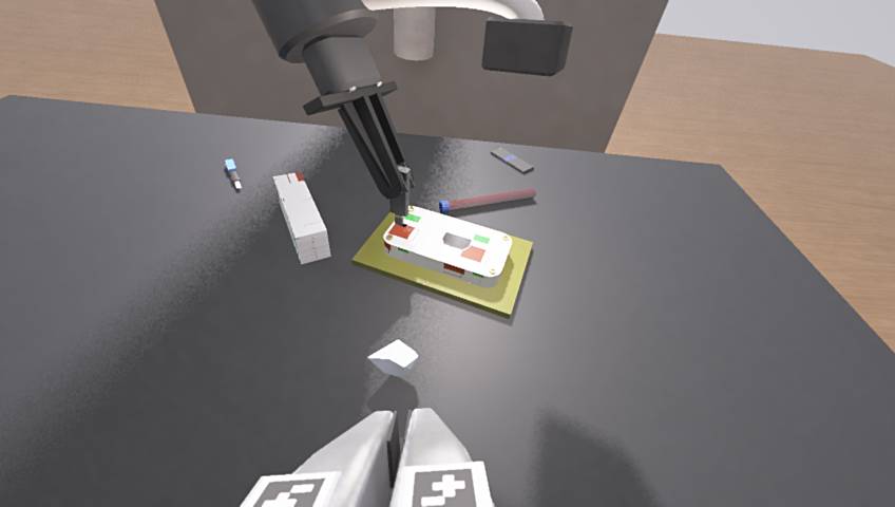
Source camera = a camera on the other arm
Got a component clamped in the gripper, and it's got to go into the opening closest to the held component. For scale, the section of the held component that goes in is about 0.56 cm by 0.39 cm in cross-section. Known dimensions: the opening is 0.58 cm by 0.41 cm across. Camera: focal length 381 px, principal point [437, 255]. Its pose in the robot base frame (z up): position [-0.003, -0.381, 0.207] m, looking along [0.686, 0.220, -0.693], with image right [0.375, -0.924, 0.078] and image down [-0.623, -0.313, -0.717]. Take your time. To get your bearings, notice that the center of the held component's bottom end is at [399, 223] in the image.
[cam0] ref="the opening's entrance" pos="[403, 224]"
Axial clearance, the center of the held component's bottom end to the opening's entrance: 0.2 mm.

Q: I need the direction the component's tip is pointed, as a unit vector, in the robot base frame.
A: [0.00, 0.00, -1.00]

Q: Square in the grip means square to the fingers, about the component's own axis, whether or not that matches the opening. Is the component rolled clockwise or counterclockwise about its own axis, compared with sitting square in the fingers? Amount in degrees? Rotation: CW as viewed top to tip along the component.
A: Can't tell exactly from this view: probably between 38° clockwise and 15° counterclockwise. A closer look or another angle would help.

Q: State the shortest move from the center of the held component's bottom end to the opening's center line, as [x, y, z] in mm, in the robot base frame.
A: [-0.1, -3.4, 0.0]

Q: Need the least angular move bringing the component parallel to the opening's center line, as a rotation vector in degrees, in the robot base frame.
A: [0, 0, 0]

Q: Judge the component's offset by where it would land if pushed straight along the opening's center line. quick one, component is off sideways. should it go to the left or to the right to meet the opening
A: to the right

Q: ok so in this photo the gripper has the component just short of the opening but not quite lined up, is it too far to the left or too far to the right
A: too far to the left

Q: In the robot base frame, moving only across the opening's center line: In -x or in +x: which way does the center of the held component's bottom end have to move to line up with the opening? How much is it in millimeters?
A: 0.1 mm -x

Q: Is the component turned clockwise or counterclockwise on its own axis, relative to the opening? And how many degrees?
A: Unclear from this view: somewhere between 46° clockwise and 7° counterclockwise. I'd look again from closer, or from another side.

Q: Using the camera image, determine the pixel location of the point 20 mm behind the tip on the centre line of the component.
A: [399, 202]

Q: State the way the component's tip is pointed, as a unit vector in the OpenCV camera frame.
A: [-0.08, 0.71, 0.70]

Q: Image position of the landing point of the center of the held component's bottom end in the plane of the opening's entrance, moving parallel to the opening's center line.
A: [399, 223]
